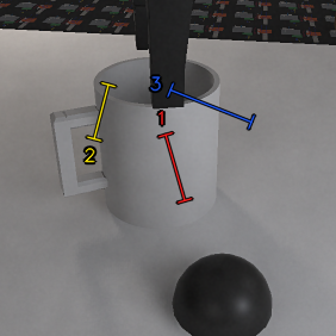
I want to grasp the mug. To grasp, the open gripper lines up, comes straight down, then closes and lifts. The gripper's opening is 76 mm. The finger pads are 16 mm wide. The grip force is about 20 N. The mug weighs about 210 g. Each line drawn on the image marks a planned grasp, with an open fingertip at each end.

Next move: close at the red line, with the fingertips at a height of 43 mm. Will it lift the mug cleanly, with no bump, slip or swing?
Yes.
